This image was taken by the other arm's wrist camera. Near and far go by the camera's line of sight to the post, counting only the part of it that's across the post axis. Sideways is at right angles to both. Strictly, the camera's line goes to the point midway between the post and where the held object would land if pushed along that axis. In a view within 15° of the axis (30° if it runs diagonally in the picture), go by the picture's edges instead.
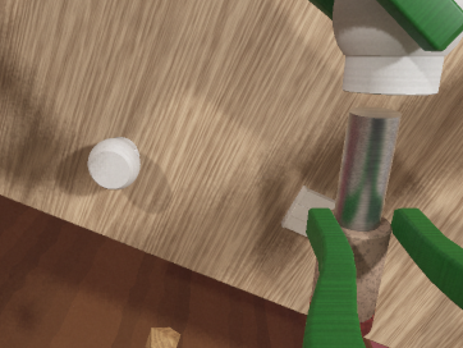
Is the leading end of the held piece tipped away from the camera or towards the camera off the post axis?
towards
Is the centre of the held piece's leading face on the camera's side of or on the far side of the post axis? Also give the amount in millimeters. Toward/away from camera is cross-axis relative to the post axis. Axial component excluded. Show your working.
Leading end at (388, 91), post at (374, 112)
Gap along the axis ≈ 5.4 mm
Pushed straight on, it lands at (384, 110)
Its miss has a component of 2.7 px away from the camera
Scale that way ≈ 0.76 px/mm
Offset = 2.7 / 0.76 = 3.6 mm
Answer: 3.6 mm to the far side
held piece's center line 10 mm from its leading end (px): (393, 54)
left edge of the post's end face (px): (348, 110)
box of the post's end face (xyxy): [348, 106, 401, 118]
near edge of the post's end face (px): (373, 117)
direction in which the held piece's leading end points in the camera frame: [0.00, 0.94, 0.33]
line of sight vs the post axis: 78°
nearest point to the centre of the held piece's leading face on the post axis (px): (378, 93)
